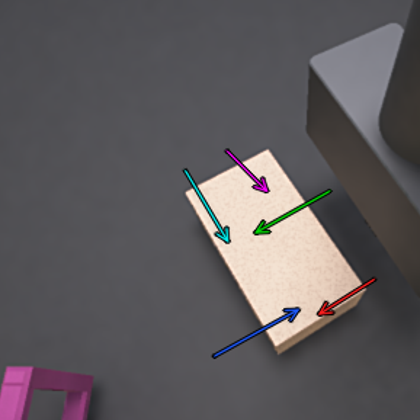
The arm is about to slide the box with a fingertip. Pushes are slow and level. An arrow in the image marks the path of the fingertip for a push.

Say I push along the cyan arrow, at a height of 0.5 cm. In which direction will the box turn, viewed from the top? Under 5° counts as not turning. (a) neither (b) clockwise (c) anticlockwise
c

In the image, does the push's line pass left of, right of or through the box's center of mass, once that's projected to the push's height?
Left of it

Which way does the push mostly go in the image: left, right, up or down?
down

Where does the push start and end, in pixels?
From [185, 170] to [227, 240]
